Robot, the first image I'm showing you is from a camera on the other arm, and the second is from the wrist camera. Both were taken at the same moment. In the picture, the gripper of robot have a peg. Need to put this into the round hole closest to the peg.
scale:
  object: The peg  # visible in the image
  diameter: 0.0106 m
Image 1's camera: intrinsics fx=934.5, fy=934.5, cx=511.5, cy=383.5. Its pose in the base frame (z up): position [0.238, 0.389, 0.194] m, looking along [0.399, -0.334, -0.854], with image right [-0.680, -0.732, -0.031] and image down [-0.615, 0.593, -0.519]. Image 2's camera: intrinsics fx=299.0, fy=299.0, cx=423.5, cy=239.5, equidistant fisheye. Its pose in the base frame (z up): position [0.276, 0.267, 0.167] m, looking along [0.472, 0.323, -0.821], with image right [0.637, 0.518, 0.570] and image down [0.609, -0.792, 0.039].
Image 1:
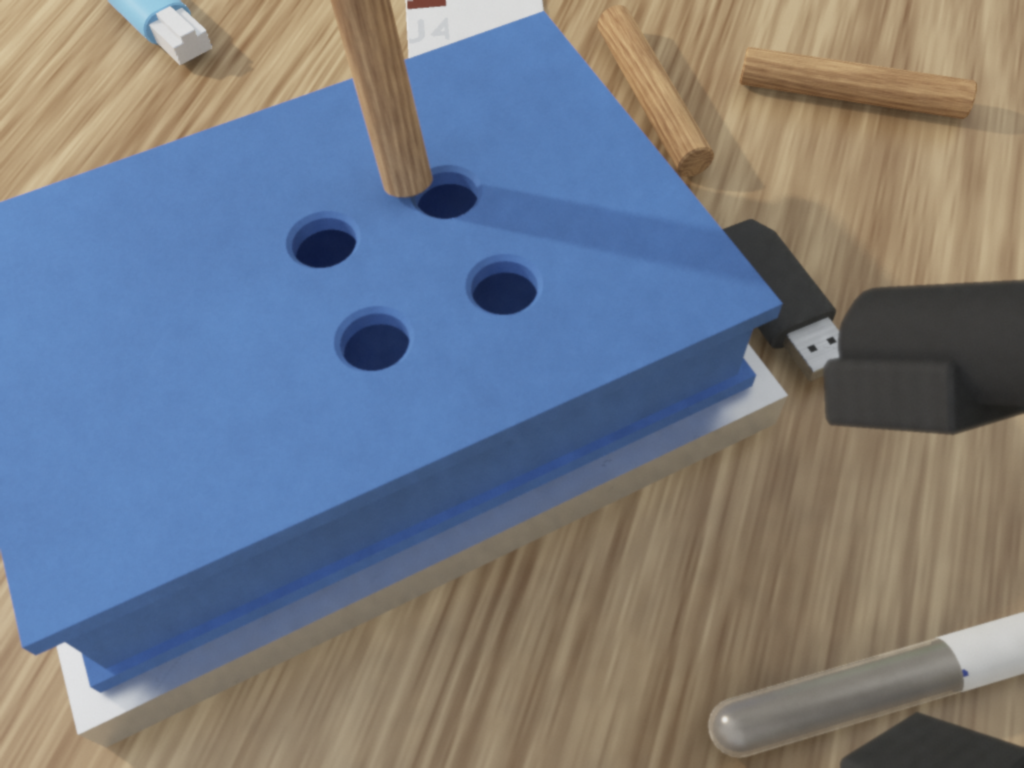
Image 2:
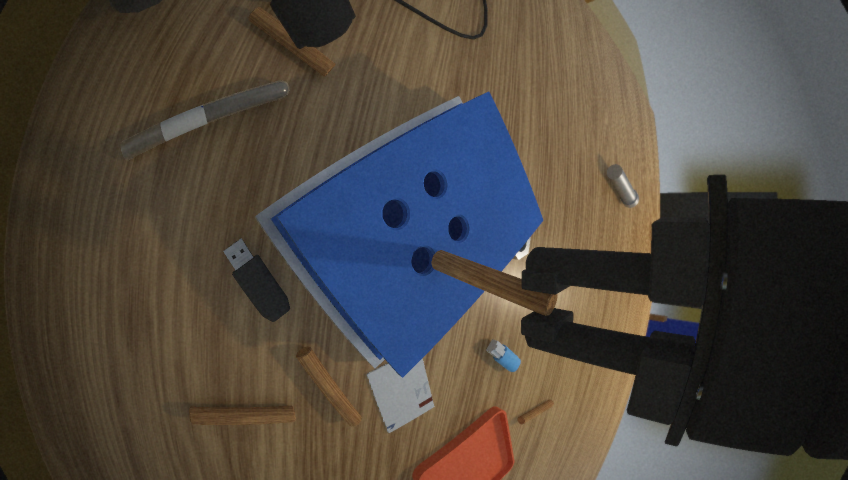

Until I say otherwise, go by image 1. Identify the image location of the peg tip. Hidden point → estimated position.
x=408, y=184
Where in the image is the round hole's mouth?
x=446, y=191
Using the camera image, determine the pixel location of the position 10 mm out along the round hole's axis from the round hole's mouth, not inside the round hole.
x=441, y=157
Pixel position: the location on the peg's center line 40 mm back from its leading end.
x=361, y=1
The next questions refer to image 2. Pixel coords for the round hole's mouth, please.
x=424, y=260
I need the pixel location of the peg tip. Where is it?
x=438, y=259
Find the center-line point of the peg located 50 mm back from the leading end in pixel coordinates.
x=522, y=292
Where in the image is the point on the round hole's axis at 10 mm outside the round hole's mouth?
x=436, y=262
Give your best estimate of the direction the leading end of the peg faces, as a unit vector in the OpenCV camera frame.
[-0.67, -0.23, 0.71]
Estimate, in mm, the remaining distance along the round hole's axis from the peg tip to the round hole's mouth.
1.3 mm
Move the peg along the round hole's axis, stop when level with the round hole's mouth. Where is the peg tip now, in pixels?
x=436, y=259
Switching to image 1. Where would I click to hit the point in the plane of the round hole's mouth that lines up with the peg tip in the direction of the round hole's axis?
x=409, y=188
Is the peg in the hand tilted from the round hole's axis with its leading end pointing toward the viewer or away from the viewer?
toward
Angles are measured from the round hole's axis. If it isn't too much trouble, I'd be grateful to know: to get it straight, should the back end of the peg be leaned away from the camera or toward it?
Toward
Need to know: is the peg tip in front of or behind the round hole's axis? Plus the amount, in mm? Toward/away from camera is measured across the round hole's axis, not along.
behind, 2.3 mm
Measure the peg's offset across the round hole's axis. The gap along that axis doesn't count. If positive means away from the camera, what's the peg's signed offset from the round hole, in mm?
+2.3 mm
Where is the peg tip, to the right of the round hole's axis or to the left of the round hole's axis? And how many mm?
left, 7.7 mm
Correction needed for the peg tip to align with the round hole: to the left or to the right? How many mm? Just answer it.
right, 7.7 mm
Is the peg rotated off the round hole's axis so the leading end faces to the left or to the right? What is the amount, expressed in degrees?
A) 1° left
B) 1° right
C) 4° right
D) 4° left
C
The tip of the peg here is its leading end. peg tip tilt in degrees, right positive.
4
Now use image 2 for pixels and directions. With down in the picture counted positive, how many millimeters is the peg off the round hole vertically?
-1.6 mm
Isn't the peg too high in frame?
Yes
